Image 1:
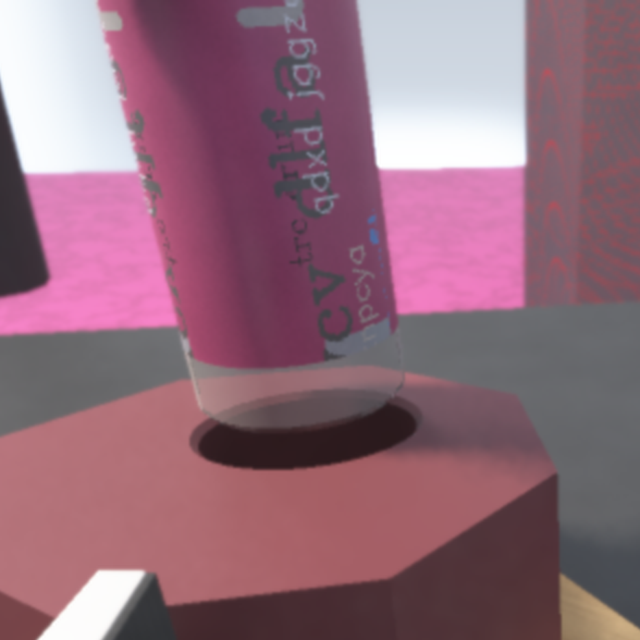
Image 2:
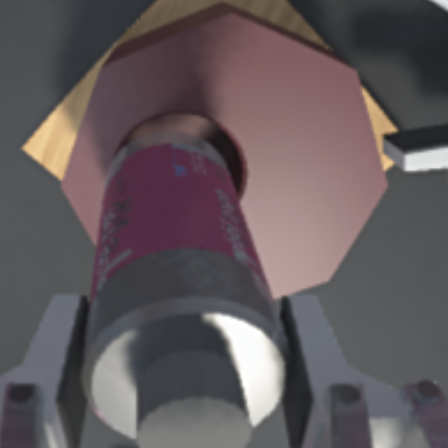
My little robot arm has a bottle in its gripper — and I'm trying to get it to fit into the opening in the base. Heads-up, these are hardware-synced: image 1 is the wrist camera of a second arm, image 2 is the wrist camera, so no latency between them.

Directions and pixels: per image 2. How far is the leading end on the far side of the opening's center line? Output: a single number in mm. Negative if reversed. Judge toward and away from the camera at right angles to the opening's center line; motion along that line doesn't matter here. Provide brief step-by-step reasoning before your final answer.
Image 2: leading end at (167,187), opening at (179,176)
Image 1: leading end at (305,394), opening at (309,425)
Let g be the gap along the axis, d the offset away from image 2's camera, and s the offset to the right in image 2
s ≈ -3.9 mm
In image 2 it looks 3.9 mm out along the axis: 0.4 g + 0.91 d + 0.02 s = 3.9
In image 1 it looks 6.5 mm out along the axis: 0.94 g + 0.17 d - 0.29 s = 6.5
Solving: g = 5.3 mm, d = 2.0 mm
So: 2.0
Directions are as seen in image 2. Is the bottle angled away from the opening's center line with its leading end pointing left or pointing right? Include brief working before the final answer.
Leading end at (167,187)
50 mm back along its center line: (176,270)
If it were straight, that would be at (162,270)
The difference has a component of 14.2 px right
At about 3.92 px/mm, that's 14.2 / 3.92 = 3.6 mm
Its tail end leans asin(3.6 / 50) = 4° that way, so its leading end points left
So: left
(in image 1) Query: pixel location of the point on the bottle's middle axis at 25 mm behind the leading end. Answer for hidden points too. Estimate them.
(282,274)
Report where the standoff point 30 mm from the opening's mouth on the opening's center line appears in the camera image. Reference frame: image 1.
(286,278)
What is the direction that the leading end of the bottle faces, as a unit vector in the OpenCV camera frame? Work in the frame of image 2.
[-0.07, -0.55, 0.83]
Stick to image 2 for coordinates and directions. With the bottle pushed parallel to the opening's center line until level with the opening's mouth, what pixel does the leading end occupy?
(167,181)
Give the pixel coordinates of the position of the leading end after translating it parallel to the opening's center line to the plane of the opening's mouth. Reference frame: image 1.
(309,418)
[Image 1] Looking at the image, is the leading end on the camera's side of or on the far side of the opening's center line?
far side
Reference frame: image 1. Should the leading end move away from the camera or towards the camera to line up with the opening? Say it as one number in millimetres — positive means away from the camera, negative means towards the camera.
-4.3
